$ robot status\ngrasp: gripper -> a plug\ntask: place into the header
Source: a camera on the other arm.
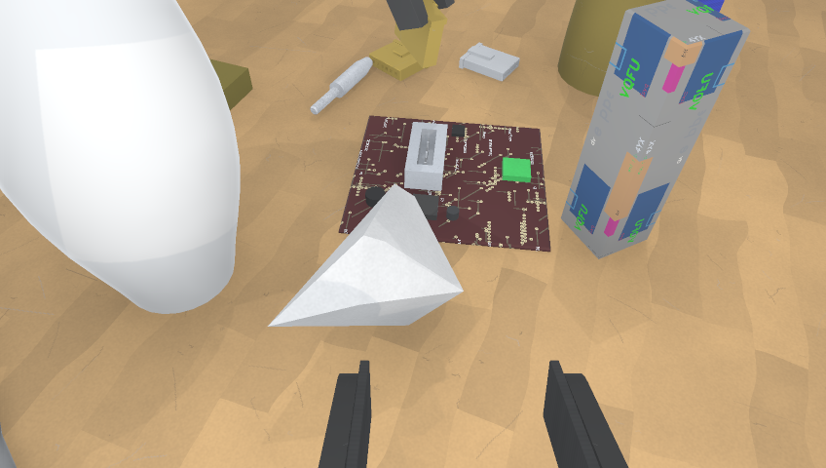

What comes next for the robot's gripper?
Tilt the plug's upper end 7° left and 7° to the far side, pivoting on its lower end. Twist it 35° clockwise, as seen from its upper end. Move the plug 6 mm right and 18 mm to the near side. Then push it straight in.
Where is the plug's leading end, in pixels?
(414, 49)
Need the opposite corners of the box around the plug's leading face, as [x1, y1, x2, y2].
[394, 31, 435, 69]
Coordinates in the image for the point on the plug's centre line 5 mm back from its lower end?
(416, 37)
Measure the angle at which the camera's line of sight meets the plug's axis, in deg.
55
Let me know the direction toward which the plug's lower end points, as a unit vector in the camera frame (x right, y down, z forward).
[-0.14, 0.58, 0.80]
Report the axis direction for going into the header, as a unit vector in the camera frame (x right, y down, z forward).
[-0.02, 0.68, 0.74]
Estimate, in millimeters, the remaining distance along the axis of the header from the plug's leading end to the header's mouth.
29 mm
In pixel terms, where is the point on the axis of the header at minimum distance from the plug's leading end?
(430, 77)
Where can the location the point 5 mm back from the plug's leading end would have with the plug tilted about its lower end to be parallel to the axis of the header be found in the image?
(414, 36)
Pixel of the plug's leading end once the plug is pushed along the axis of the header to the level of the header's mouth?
(413, 117)
